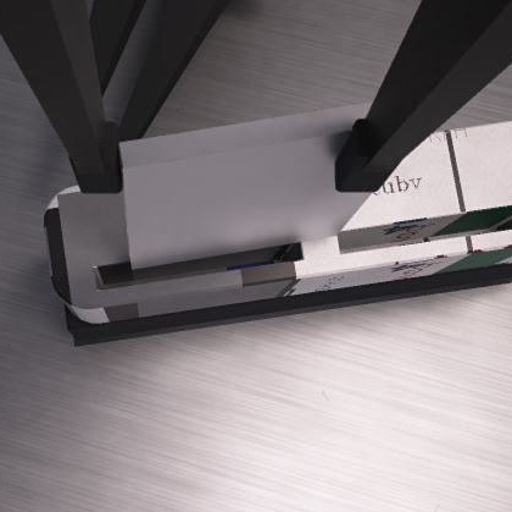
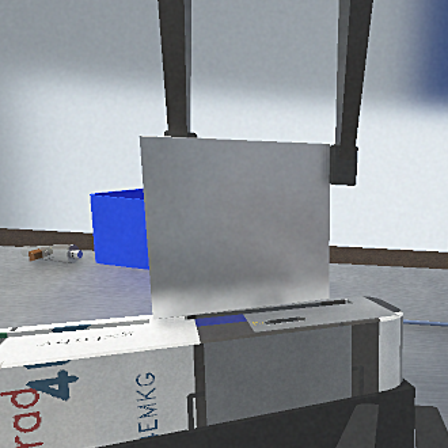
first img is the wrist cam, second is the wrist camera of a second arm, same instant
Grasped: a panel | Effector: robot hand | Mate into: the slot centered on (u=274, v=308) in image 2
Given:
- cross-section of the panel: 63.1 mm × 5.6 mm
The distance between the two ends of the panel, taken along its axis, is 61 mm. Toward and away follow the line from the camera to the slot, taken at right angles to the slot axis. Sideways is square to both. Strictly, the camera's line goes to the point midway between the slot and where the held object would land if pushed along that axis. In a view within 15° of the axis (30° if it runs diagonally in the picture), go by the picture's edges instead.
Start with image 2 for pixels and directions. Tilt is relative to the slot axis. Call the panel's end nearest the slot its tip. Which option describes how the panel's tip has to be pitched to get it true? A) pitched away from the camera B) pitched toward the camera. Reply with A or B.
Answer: B
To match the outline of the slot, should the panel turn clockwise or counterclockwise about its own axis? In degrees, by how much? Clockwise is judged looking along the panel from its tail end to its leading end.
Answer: 1.3° clockwise
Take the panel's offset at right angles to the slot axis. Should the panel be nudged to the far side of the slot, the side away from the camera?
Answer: Yes
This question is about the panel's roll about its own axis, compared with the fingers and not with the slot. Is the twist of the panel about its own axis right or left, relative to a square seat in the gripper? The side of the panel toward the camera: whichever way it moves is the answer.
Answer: Right
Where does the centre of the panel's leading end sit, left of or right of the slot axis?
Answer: Left
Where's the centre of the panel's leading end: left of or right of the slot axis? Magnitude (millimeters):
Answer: 10.0 mm left
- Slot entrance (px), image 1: [198, 263]
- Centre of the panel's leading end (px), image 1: [232, 244]
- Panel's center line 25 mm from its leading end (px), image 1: [246, 208]
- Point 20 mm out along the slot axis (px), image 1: [204, 243]
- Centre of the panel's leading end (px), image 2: [247, 306]
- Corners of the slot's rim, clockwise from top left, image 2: [184, 314], [347, 299], [353, 302], [185, 319]
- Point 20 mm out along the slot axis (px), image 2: [273, 258]
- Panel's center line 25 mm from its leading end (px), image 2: [245, 240]
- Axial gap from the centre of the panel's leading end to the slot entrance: 2.7 mm
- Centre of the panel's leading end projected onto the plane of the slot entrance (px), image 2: [247, 313]
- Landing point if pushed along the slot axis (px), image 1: [231, 247]
